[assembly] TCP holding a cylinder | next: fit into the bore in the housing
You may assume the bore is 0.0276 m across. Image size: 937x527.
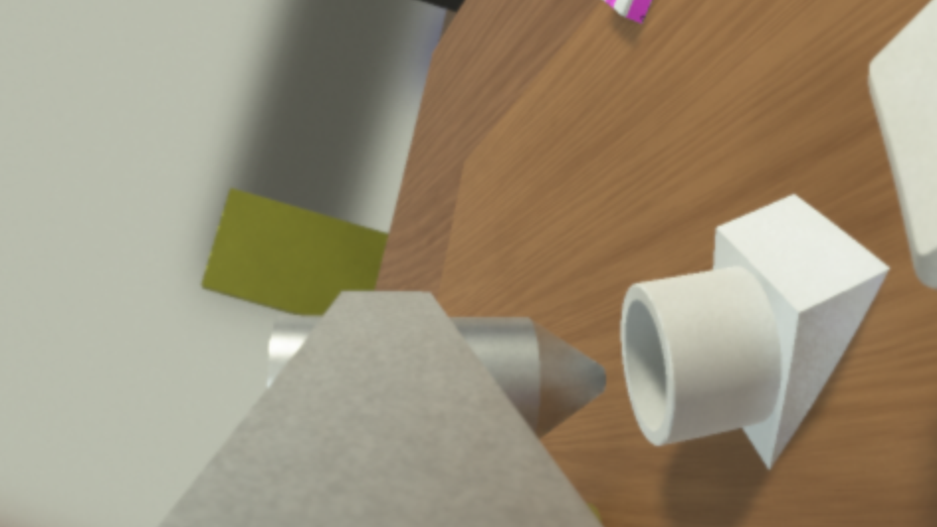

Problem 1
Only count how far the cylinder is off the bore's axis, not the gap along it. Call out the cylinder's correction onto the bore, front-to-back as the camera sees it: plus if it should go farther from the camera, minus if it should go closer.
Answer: +6.9 mm
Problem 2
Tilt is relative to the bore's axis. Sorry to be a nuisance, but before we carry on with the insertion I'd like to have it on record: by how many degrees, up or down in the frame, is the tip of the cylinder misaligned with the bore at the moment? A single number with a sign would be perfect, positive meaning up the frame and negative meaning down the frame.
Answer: -7°
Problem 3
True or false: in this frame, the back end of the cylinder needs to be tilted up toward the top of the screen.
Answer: False
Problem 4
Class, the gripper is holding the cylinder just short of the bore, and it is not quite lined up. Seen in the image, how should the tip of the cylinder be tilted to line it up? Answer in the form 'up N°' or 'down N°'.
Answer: up 7°
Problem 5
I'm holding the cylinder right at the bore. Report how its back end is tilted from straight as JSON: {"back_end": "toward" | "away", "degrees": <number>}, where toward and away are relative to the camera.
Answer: {"back_end": "toward", "degrees": 3}
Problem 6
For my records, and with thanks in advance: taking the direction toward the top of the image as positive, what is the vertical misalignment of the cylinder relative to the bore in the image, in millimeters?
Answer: -1.3 mm
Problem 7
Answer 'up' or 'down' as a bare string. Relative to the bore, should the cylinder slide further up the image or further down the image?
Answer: up
